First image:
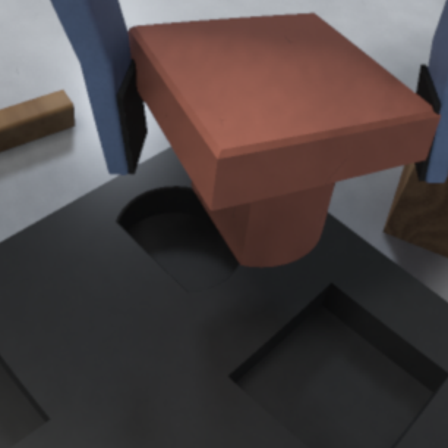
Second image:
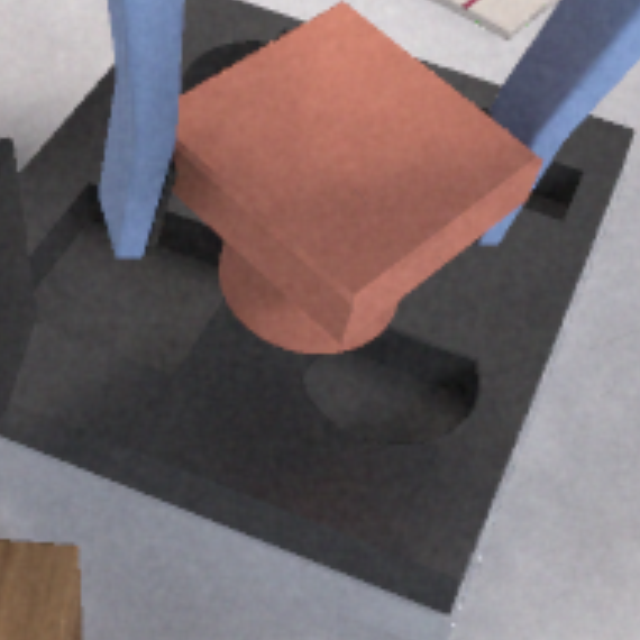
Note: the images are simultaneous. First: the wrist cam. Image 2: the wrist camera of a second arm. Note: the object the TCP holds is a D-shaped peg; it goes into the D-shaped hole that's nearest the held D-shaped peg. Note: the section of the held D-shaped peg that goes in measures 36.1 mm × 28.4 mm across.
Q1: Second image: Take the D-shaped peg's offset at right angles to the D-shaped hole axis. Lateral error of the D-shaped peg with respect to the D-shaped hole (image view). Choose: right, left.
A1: Left
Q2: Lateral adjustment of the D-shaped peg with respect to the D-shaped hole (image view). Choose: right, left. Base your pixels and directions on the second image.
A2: Right
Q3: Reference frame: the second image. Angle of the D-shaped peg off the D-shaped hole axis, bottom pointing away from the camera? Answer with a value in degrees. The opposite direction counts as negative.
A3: 6
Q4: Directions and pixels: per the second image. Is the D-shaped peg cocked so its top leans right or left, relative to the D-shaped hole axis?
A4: right
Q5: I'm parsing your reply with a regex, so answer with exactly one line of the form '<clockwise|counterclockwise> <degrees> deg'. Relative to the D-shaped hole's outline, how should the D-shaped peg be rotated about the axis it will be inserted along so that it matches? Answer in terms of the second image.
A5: counterclockwise 21 deg
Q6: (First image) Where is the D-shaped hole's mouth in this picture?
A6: (180, 235)
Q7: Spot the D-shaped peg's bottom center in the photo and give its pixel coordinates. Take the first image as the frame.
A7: (251, 214)
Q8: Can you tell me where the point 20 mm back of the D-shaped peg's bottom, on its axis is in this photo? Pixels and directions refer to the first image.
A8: (263, 149)
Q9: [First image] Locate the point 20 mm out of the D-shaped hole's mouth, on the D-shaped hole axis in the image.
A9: (185, 188)
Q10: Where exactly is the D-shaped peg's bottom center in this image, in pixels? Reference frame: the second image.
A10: (310, 277)
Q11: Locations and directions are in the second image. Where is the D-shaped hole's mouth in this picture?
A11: (390, 369)
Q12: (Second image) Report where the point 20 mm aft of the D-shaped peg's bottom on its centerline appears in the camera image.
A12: (327, 214)
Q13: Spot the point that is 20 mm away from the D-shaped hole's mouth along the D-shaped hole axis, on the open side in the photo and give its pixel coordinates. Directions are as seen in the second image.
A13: (403, 305)
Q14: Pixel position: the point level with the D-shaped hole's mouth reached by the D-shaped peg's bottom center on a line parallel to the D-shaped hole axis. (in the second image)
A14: (300, 354)
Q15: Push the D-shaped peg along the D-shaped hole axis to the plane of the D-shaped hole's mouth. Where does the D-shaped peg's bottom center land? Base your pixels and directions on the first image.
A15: (238, 268)
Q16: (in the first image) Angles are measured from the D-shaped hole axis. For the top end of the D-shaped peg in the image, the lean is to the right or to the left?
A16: left
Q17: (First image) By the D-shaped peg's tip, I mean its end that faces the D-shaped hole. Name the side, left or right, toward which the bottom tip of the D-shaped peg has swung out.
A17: right
